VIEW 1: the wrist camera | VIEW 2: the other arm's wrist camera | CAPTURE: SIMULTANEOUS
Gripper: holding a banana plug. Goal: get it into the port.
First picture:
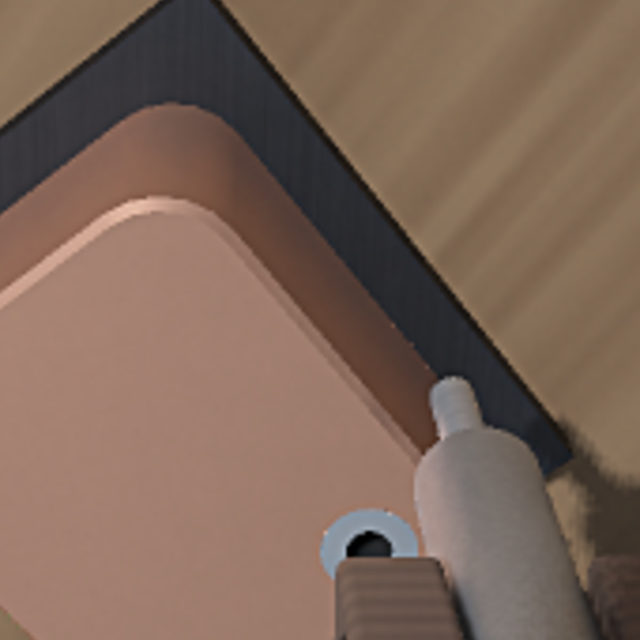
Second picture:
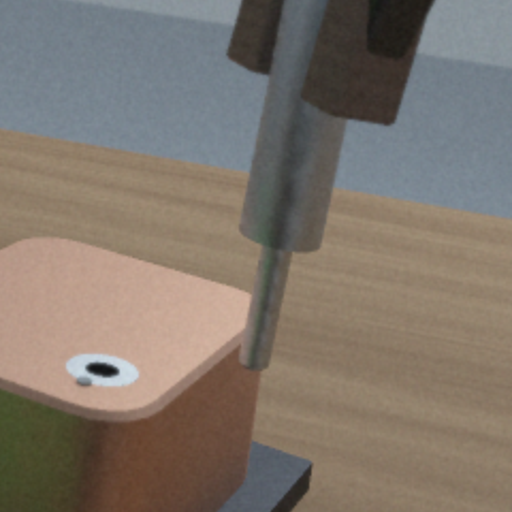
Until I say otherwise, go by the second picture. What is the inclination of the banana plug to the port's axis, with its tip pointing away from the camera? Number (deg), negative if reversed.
0

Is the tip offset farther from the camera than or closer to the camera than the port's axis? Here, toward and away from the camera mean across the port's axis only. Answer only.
Farther

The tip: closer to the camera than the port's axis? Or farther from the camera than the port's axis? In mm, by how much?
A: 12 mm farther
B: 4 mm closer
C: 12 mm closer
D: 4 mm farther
D

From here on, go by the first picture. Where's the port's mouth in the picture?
[369, 551]

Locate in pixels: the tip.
[451, 394]

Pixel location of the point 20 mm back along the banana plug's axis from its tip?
[480, 496]

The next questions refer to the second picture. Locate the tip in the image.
[252, 366]

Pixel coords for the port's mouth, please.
[102, 370]

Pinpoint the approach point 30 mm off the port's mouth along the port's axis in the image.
[130, 147]

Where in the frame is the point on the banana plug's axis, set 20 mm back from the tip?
[282, 221]

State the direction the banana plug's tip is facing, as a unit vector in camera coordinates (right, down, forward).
[-0.16, 0.97, 0.18]

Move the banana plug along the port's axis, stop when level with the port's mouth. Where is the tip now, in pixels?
[250, 383]

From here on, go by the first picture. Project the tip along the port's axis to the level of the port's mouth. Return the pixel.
[449, 383]

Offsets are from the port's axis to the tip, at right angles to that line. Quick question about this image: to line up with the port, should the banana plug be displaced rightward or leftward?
It should be displaced leftward.

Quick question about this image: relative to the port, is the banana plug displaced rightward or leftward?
It's displaced rightward.
